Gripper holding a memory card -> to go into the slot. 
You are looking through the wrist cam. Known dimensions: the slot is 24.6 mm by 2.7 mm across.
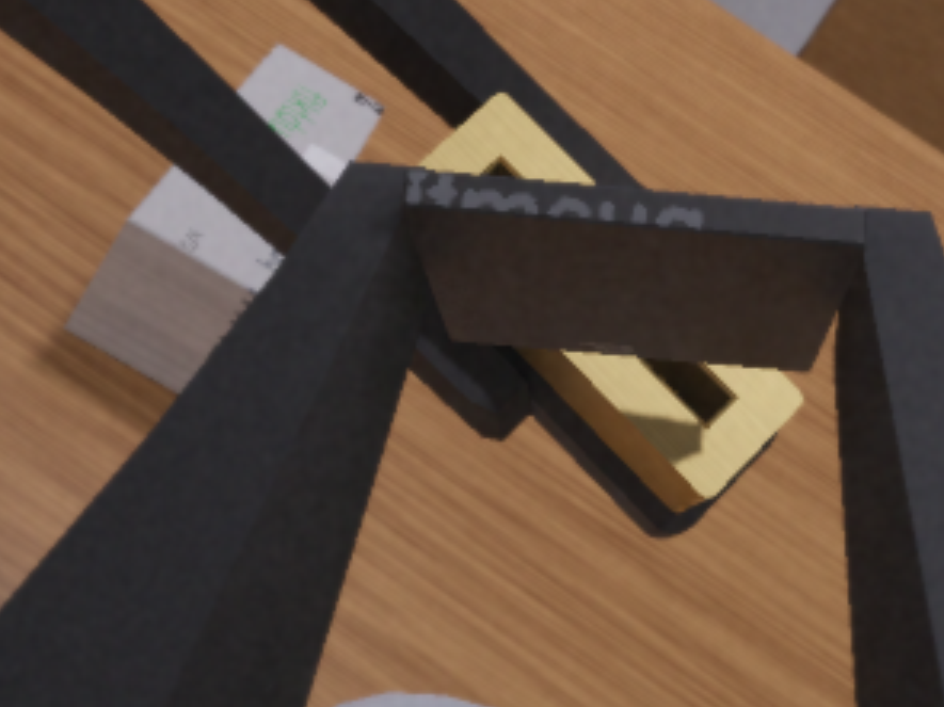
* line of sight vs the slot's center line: 13°
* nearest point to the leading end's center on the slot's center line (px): [625, 254]
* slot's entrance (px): [602, 290]

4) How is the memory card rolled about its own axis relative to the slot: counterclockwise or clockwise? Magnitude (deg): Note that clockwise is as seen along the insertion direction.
counterclockwise, 39°

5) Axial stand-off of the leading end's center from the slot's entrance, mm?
Hard to tell when looking along the axis: roughly 2 to 18 mm. A look from the side would help.

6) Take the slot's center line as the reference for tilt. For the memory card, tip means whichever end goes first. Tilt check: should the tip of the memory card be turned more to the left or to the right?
left

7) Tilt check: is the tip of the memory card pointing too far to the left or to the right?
right
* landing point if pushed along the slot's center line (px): [607, 371]

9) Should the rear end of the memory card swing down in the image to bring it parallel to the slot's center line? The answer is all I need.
yes

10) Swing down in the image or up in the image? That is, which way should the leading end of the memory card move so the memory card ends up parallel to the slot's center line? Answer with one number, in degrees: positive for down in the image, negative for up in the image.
-3
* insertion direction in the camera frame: [-0.15, 0.31, 0.94]

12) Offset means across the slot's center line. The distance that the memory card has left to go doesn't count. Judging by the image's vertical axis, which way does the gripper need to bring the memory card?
Up

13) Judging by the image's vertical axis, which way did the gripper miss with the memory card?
Down
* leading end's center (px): [631, 342]
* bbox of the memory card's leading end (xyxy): [451, 310, 811, 373]
